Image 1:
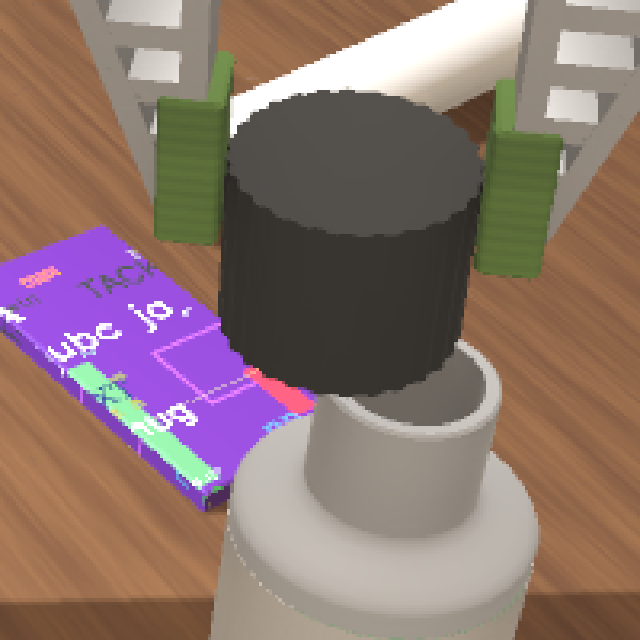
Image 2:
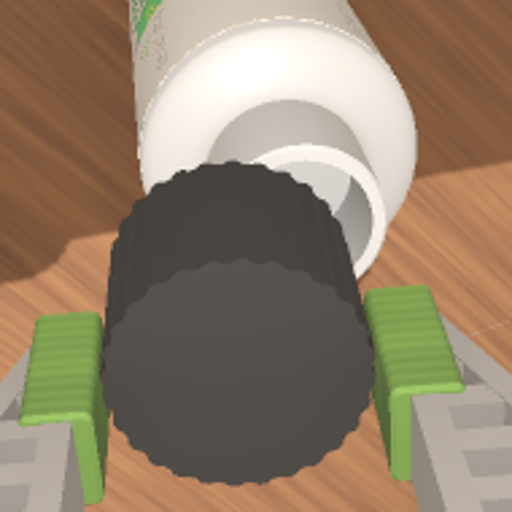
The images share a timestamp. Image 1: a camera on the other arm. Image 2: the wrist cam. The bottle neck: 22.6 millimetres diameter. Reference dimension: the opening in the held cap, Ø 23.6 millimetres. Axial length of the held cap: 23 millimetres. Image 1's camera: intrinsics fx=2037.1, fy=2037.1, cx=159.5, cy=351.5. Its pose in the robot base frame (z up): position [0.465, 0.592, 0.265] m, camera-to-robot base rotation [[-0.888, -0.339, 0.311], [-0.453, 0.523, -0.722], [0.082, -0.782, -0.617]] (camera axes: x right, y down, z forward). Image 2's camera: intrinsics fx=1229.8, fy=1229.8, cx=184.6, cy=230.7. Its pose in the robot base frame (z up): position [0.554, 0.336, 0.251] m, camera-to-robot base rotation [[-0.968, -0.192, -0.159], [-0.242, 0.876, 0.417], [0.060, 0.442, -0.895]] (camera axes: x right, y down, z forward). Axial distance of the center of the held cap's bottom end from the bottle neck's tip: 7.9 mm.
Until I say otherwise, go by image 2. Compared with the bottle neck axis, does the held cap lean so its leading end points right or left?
Right
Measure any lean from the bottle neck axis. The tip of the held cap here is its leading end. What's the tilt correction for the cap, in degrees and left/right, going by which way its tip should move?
3.4° left
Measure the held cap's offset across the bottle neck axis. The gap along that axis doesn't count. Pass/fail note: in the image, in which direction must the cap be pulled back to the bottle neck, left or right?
Right
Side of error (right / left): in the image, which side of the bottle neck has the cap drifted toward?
Left
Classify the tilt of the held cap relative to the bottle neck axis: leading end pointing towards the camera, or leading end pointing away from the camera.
Towards
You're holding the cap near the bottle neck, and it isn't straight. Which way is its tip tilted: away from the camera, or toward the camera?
toward
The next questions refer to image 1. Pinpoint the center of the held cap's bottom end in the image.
[338, 317]
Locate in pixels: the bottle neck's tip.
[412, 377]
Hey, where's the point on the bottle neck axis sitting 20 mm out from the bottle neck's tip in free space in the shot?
[439, 245]
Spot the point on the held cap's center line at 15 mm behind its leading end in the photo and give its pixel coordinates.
[349, 217]
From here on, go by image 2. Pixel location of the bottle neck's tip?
[301, 227]
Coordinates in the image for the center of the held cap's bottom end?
[229, 268]
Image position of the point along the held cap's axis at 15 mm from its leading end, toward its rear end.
[234, 336]
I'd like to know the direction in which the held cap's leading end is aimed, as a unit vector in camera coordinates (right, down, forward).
[-0.01, -0.48, 0.88]
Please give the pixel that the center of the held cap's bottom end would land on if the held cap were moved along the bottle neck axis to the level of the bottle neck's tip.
[223, 239]
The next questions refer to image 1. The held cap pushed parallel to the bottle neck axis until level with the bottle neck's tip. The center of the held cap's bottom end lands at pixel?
[330, 367]
